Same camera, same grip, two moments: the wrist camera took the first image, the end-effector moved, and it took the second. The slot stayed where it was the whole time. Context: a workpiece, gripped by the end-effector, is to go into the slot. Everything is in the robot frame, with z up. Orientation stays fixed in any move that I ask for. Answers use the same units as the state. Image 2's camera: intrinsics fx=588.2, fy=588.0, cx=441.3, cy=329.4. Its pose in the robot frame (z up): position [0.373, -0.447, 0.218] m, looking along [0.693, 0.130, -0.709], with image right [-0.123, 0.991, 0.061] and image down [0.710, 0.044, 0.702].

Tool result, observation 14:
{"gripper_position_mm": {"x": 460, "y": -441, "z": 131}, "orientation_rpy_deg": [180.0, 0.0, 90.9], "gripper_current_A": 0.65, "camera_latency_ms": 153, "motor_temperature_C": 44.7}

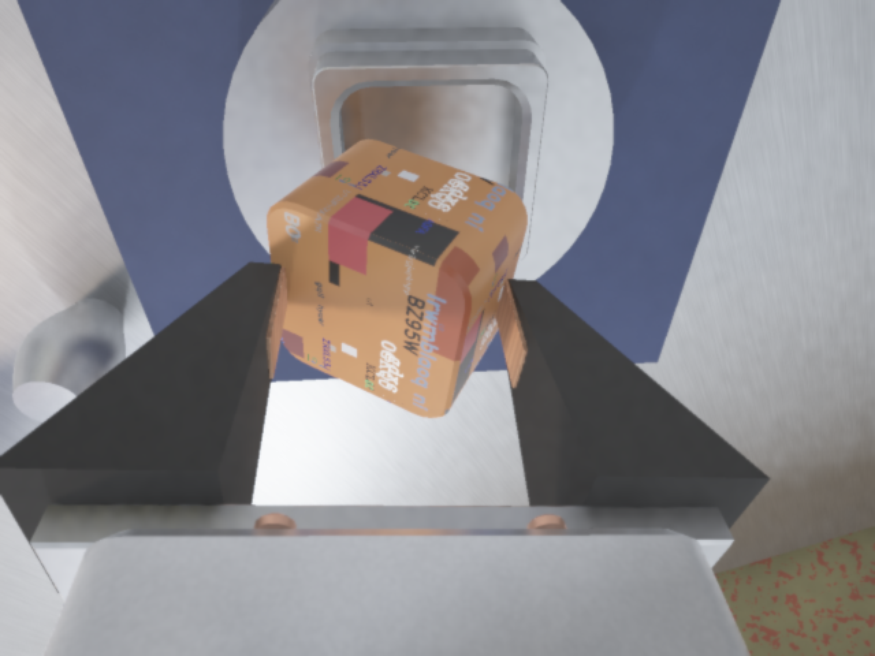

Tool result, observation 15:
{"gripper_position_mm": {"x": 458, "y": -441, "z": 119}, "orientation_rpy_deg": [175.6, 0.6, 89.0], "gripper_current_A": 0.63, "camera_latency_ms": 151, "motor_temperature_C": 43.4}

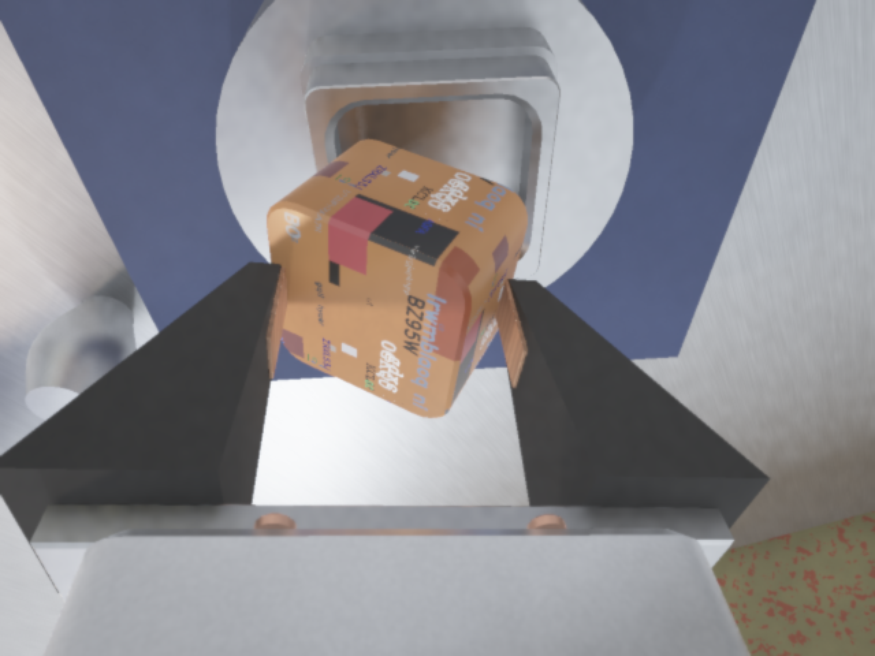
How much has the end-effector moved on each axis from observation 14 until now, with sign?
{"x": -2, "y": 0, "z": -12}
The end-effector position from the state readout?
{"x": 458, "y": -441, "z": 119}
